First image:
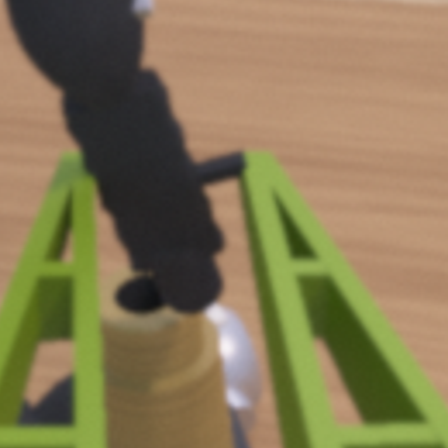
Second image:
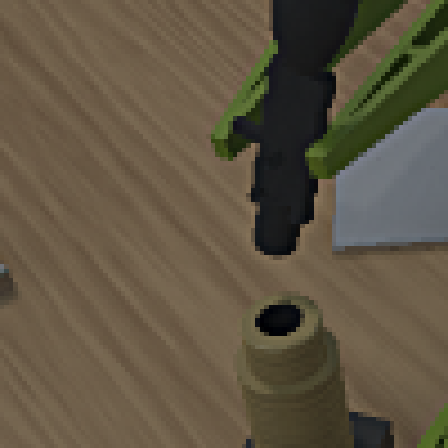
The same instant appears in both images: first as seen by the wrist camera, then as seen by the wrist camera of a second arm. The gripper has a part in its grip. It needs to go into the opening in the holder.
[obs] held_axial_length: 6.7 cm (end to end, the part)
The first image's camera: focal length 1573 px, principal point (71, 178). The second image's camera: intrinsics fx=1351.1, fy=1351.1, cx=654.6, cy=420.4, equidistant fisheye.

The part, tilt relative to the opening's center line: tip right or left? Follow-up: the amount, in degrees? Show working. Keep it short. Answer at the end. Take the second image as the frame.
Tip at (275, 243)
30 mm back along its center line: (300, 85)
If it were straight, that would be at (249, 89)
The difference has a component of 50.7 px right
At about 6.76 px/mm, that's 50.7 / 6.76 = 7.5 mm
Its top leans asin(7.5 / 30) = 14° that way, so its tip points left
Final answer: left, 14 degrees
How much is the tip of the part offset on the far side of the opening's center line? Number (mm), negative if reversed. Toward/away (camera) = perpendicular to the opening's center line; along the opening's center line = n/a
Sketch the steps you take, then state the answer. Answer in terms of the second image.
The second image: tip at (275, 243), opening at (279, 319)
The first image: tip at (194, 291), opening at (144, 294)
Let g be the gap along the axis, d the offset away from the second image's camera, and s the offset to the right in the second image
s ≈ 1.5 mm
In the second image it looks 12.2 mm out along the axis: 0.73 g + 0.68 d = 12.2
In the first image it looks -0.5 mm out along the axis: 0.77 g - 0.49 d - 0.41 s = -0.5
Solving: g = 6.9 mm, d = 10.6 mm
Final answer: 10.6
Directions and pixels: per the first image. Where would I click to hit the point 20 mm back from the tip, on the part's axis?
(145, 177)
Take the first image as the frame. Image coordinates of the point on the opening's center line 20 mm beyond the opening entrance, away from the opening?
(125, 162)
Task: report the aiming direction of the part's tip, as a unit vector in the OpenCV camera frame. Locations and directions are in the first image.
[0.31, 0.66, 0.68]
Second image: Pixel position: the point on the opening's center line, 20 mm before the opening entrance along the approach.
(261, 222)
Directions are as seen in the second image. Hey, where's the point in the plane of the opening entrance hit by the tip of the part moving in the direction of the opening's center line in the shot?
(280, 274)
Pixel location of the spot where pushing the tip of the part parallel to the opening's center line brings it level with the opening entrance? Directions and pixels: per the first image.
(199, 335)
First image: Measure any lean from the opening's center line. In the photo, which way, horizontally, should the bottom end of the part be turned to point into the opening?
Left
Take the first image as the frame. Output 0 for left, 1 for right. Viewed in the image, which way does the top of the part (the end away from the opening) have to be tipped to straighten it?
1
